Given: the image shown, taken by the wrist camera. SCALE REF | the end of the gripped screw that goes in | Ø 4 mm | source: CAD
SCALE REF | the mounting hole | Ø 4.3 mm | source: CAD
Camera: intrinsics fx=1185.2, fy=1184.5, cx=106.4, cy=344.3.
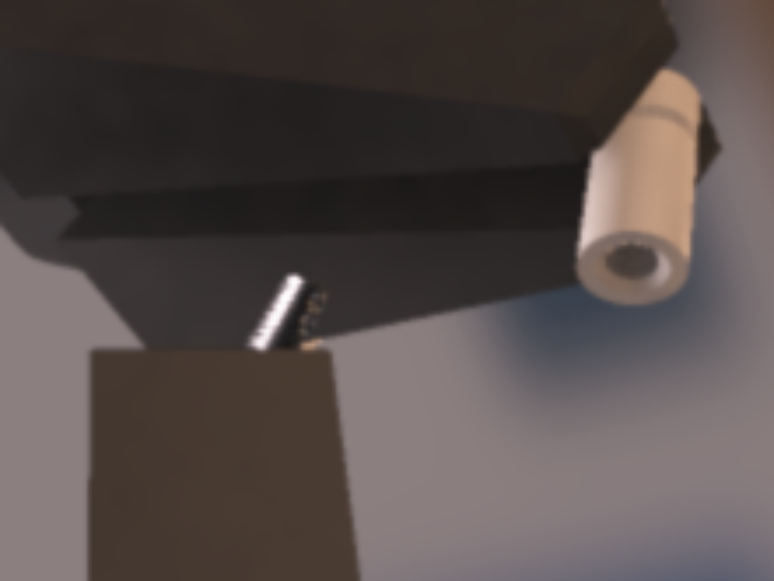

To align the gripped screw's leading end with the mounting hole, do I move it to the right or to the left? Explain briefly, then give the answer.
Tip at (304, 292), mounting hole at (631, 268)
Gap along the axis ≈ 12.6 mm
Pushed straight in, it lands at (338, 192)
Its miss has a component of 303.1 px to the left
Scale that way ≈ 11.9 px/mm
Offset = 303.1 / 11.9 = 25.5 mm
So: right
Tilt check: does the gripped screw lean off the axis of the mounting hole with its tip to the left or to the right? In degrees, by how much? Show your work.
Tip at (304, 292)
10 mm back along its center line: (254, 381)
If it were straight, that would be at (274, 382)
The difference has a component of 21.0 px to the left
At about 12.7 px/mm, that's 21.0 / 12.7 = 1.7 mm
Its rear end leans asin(1.7 / 10) = 10° that way, so its tip points to the right
So: right, 10°
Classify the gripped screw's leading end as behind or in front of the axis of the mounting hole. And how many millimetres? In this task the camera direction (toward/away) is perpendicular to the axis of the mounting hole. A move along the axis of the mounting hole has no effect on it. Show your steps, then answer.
Tip at (304, 292), mounting hole at (631, 268)
Gap along the axis ≈ 12.6 mm
Pushed straight in, it lands at (338, 192)
Its miss has a component of 24.8 px toward the viewer
Scale that way ≈ 8.42 px/mm
Offset = 24.8 / 8.42 = 2.9 mm
So: in front, 2.9 mm
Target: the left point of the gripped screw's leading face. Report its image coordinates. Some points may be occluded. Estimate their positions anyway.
(282, 284)
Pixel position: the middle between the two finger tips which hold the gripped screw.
(197, 441)
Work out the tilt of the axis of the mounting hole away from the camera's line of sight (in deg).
44°
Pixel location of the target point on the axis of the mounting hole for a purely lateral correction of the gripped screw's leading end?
(619, 380)
